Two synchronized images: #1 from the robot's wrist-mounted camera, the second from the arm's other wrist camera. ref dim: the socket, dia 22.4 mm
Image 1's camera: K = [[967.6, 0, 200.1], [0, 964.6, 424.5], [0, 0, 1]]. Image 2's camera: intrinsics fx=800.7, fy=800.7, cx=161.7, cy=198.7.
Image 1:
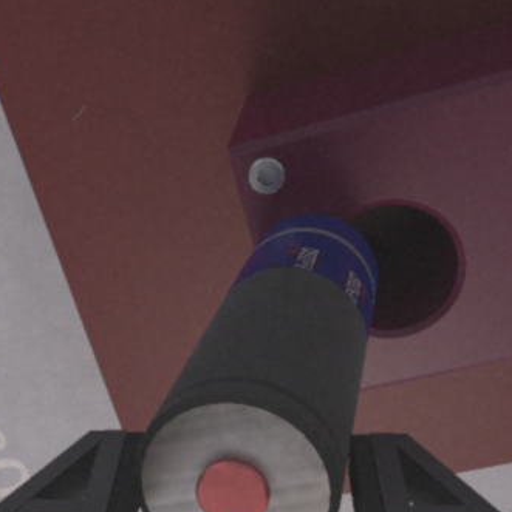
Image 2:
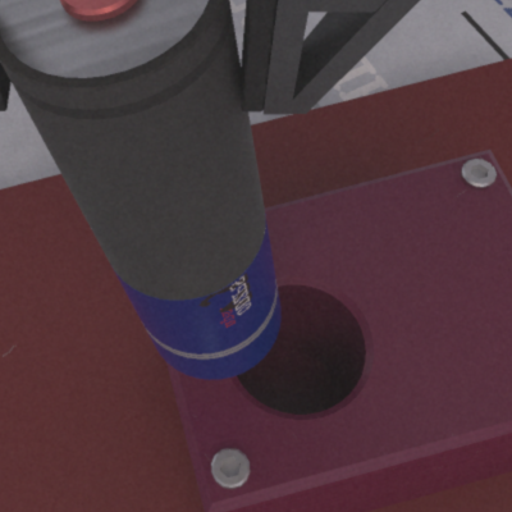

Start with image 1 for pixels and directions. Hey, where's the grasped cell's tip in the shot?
(312, 276)
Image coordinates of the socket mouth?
(391, 271)
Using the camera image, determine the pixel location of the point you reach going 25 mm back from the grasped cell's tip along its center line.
(292, 330)
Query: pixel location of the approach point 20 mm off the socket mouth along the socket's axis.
(399, 315)
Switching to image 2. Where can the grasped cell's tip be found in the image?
(214, 316)
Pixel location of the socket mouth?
(297, 344)
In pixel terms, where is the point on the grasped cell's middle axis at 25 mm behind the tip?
(188, 241)
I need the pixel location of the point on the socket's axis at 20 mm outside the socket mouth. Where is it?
(304, 297)
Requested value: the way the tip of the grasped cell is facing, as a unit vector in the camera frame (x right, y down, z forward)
[0.19, 0.52, 0.83]
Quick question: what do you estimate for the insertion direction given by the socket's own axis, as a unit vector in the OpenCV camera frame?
[0.09, 0.49, 0.86]
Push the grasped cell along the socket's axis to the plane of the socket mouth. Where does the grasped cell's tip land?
(216, 334)
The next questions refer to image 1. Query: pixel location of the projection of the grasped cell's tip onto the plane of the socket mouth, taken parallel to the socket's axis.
(312, 260)
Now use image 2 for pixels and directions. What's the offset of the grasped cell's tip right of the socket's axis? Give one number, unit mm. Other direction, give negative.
-13.4
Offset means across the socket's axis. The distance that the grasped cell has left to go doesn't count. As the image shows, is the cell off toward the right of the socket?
No
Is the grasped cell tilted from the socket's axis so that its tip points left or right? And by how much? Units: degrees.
6° right
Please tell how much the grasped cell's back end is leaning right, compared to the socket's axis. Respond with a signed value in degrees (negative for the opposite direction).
-6
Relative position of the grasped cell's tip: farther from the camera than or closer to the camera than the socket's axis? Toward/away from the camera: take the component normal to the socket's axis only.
Farther
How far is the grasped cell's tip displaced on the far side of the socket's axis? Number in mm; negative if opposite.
0.9
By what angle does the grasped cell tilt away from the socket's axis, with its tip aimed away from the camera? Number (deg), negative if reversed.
-1
